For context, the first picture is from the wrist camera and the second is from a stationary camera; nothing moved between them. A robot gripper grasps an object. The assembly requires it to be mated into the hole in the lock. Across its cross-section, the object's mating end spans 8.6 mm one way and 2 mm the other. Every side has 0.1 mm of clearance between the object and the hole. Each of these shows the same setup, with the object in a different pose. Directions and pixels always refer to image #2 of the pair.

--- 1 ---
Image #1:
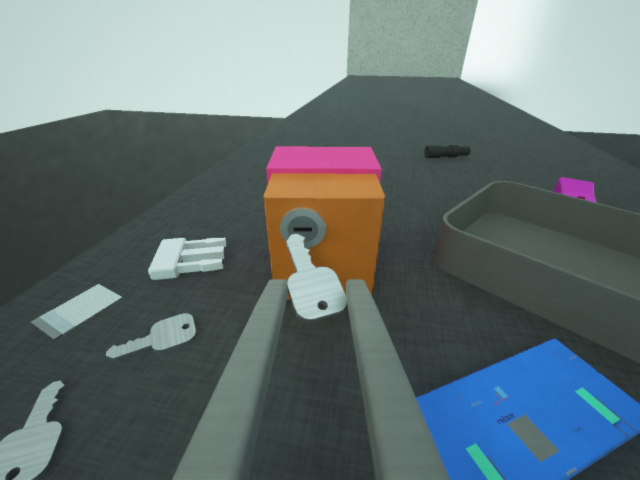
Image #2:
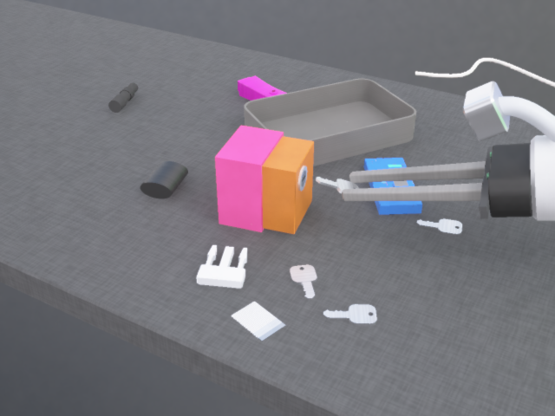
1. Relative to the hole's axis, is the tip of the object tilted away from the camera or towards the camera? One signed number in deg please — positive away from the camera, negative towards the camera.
-29
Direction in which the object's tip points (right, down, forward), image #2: [-0.93, -0.26, -0.24]

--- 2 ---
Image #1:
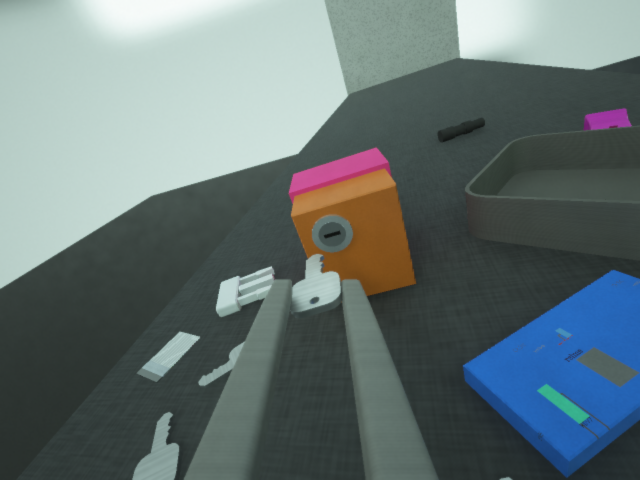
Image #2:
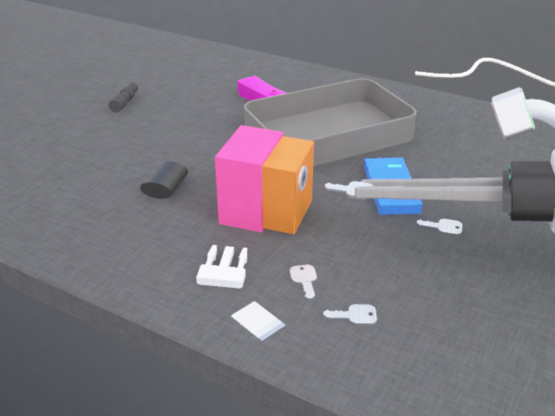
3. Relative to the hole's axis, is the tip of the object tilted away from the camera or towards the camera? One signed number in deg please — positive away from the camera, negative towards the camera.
0
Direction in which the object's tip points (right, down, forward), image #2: [-0.95, -0.14, 0.26]
